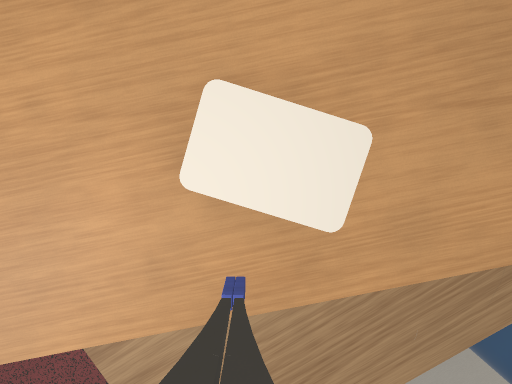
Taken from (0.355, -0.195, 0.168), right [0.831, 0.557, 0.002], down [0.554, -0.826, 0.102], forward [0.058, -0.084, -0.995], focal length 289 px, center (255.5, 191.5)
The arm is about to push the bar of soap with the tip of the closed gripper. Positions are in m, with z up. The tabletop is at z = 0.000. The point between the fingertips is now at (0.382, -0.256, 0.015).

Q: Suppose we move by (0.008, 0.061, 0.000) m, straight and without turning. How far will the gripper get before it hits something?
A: About 0.043 m
